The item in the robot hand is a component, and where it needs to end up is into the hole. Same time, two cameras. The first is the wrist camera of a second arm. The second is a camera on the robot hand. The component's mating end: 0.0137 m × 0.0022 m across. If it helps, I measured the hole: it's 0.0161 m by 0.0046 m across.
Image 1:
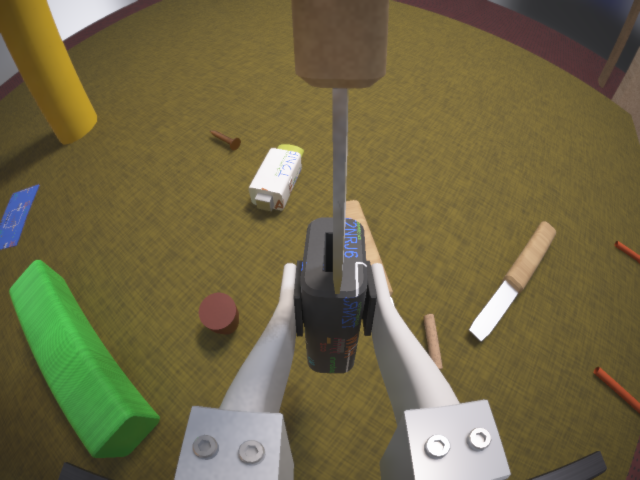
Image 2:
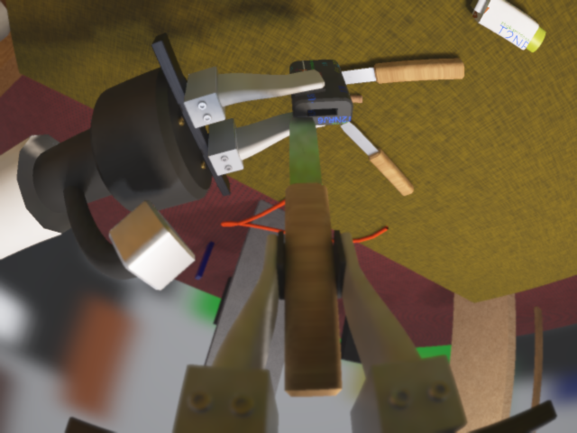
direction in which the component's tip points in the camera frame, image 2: [0.00, -0.83, 0.56]
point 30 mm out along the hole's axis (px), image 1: (334, 158)
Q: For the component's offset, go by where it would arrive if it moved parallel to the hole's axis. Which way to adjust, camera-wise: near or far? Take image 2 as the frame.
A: Near.
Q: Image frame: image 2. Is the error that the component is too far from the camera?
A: Yes
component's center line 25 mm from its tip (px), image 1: (340, 200)
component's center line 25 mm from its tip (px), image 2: (303, 148)
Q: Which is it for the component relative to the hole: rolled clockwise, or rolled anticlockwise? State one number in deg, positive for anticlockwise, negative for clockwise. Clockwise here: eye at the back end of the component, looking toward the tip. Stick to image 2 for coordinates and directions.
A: -2
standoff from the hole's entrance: 1.3 mm
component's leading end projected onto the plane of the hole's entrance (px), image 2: (301, 116)
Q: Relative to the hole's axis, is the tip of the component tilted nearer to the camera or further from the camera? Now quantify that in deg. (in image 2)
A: 1° further
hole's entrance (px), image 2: (322, 112)
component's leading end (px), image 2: (302, 118)
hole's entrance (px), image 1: (332, 250)
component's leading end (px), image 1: (338, 277)
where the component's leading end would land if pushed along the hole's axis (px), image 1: (338, 280)
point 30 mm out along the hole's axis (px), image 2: (329, 150)
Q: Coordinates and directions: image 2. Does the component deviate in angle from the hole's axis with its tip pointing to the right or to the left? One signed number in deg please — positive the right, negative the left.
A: 2
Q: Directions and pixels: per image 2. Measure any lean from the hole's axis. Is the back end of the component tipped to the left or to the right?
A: left
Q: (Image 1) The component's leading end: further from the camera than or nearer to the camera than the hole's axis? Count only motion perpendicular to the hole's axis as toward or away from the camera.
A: nearer
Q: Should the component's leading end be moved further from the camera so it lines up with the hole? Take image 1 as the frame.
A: yes
